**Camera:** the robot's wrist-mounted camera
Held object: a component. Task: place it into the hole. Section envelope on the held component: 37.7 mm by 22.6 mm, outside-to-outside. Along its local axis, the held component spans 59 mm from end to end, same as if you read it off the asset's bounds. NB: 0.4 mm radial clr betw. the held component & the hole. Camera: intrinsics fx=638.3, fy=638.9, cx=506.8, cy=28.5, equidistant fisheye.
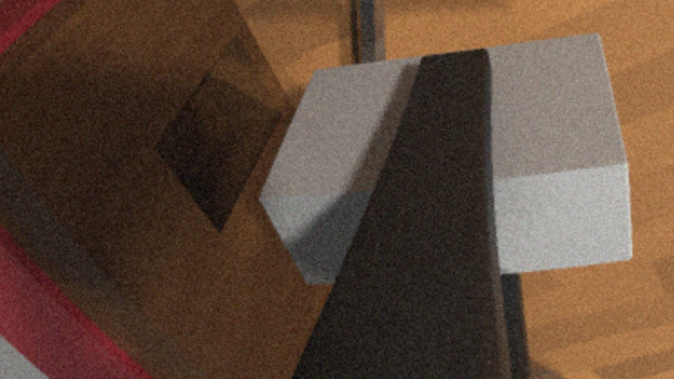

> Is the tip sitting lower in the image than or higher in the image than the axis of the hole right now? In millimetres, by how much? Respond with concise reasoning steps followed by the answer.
Tip at (307, 171), hole at (226, 128)
Gap along the axis ≈ 18.5 mm
Pushed straight in, it lands at (235, 182)
Its miss has a component of 54.5 px toward the bottom of the picture
Scale that way ≈ 4.82 px/mm
Offset = 54.5 / 4.82 = 11.3 mm
Answer: Lower, 11.3 mm
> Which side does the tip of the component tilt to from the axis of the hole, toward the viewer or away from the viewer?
Toward
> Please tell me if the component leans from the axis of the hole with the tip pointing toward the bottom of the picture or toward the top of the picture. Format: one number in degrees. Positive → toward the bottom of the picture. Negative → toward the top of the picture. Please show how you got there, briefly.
Tip at (307, 171)
50 mm back along its center line: (567, 145)
If it were straight, that would be at (560, 127)
The difference has a component of 22.0 px toward the bottom of the picture
At about 5.71 px/mm, that's 22.0 / 5.71 = 3.9 mm
Its back end leans asin(3.9 / 50) = 4° that way, so its tip points toward the top of the picture
Answer: -4
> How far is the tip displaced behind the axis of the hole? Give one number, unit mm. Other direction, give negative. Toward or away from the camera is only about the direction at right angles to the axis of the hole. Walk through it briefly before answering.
Tip at (307, 171), hole at (226, 128)
Gap along the axis ≈ 18.5 mm
Pushed straight in, it lands at (235, 182)
Its miss has a component of 1.4 px toward the viewer
Scale that way ≈ 2.93 px/mm
Offset = 1.4 / 2.93 = 0.5 mm
Answer: -0.5
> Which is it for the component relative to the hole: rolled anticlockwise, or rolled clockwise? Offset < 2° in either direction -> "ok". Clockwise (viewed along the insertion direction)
ok
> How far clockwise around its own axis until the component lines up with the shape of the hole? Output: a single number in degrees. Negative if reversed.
0
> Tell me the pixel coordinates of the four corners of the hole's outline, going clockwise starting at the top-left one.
(236, 33), (282, 114), (220, 234), (154, 146)
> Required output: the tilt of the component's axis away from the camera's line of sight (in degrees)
66°
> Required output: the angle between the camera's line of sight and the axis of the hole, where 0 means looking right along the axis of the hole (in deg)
51°
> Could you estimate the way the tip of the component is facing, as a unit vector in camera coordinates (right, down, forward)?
[-0.99, 0.13, 0.09]
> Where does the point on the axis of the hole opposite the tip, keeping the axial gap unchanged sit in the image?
(298, 114)
